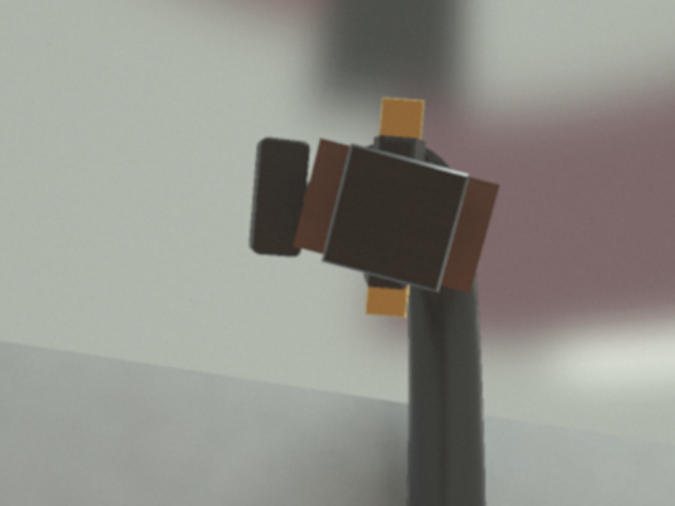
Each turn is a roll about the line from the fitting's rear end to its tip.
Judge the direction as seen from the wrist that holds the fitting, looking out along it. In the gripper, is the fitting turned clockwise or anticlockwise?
anticlockwise
